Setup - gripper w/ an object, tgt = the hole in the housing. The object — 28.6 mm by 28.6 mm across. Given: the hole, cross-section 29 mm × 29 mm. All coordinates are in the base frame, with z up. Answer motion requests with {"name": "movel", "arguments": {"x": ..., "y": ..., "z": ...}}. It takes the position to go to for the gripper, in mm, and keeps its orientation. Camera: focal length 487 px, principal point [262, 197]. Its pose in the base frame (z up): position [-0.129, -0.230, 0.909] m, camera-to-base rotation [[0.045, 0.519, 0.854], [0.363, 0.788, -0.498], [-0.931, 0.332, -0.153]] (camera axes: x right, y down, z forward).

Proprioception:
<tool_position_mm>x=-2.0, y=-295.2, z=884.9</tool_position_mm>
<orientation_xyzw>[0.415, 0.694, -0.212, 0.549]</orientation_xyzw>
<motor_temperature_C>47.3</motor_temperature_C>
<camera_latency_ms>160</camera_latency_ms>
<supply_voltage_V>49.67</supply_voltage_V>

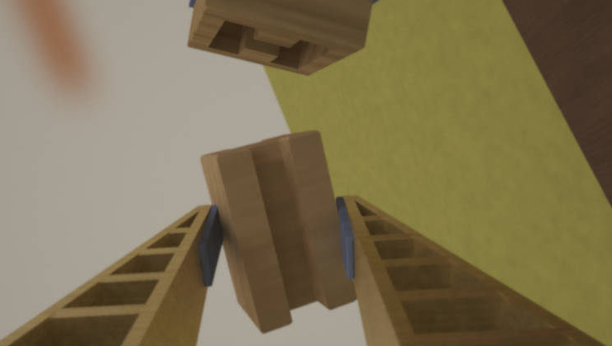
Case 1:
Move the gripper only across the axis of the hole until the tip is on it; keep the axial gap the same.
{"name": "movel", "arguments": {"x": -4.0, "y": -294.8, "z": 886.4}}

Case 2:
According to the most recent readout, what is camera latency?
160 ms

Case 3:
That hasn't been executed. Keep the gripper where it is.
{"name": "movel", "arguments": {"x": -2.0, "y": -295.2, "z": 884.9}}
